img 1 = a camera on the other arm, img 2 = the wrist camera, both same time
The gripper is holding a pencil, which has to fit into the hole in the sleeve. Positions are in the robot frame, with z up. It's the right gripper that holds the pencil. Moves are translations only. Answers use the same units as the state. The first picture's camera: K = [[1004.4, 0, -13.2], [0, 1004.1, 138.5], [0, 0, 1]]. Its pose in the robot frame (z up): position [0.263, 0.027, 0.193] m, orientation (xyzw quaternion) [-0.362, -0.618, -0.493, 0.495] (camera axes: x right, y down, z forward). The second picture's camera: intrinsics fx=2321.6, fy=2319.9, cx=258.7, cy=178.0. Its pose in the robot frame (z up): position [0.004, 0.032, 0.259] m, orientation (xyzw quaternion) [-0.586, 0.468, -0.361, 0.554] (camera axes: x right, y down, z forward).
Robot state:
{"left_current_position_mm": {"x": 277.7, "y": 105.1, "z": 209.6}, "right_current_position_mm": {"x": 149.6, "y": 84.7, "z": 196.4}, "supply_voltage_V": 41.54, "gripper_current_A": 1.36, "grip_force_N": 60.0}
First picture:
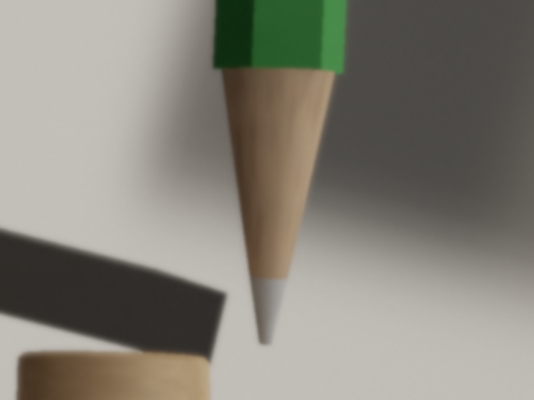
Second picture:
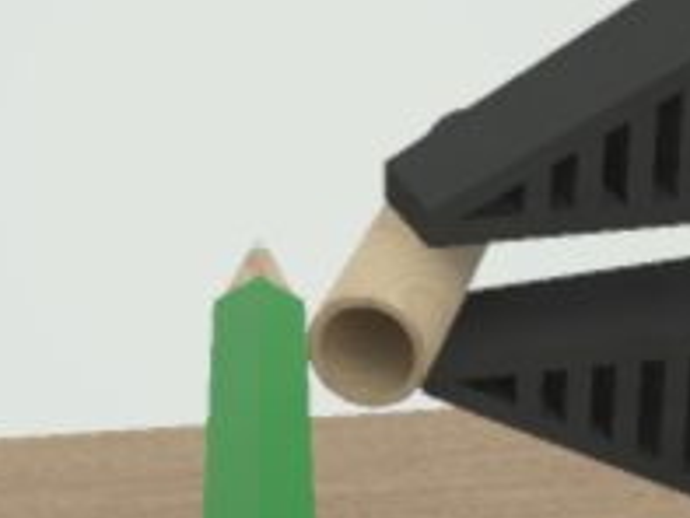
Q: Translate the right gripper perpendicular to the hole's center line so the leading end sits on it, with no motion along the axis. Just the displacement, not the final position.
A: {"x": 3.2, "y": -10.0, "z": -14.6}
